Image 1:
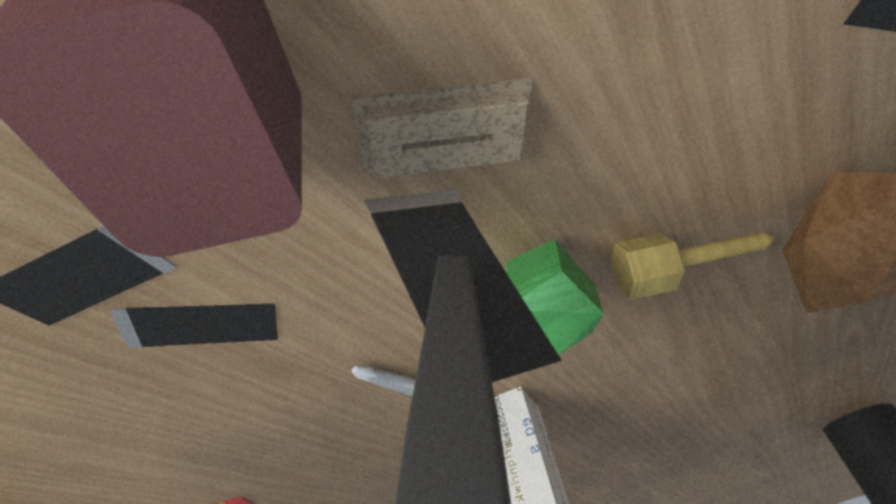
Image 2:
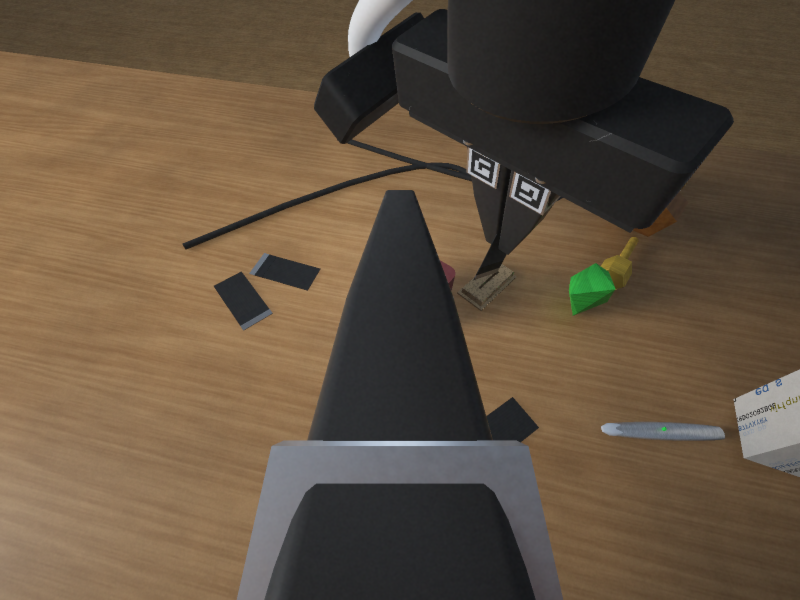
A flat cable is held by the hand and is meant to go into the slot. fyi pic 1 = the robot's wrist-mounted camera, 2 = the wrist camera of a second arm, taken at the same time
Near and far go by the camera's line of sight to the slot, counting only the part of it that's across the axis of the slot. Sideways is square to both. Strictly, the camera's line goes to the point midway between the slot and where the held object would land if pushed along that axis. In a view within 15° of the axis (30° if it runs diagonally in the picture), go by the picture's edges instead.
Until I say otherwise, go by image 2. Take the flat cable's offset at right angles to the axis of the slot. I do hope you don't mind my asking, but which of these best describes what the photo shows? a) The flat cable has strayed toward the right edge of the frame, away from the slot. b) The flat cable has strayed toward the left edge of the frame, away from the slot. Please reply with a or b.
b

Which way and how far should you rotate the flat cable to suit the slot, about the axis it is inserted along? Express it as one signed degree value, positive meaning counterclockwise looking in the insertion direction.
+14.0°

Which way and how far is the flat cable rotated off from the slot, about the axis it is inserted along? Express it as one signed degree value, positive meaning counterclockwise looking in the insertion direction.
-14.0°

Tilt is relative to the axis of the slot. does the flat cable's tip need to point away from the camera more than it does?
yes

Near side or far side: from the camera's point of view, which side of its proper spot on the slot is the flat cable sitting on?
Near side

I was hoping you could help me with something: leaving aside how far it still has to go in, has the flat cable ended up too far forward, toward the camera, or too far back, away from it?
forward

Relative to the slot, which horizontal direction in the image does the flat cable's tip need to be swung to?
Right

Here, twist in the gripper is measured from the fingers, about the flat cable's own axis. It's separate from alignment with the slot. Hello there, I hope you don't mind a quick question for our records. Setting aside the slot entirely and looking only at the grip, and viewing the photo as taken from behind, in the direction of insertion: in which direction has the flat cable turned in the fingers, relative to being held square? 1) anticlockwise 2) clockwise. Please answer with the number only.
2

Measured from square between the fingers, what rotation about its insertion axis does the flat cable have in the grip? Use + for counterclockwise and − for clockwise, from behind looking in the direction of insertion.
-13.8°

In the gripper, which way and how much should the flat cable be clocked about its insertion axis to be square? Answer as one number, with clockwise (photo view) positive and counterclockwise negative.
-13.8°
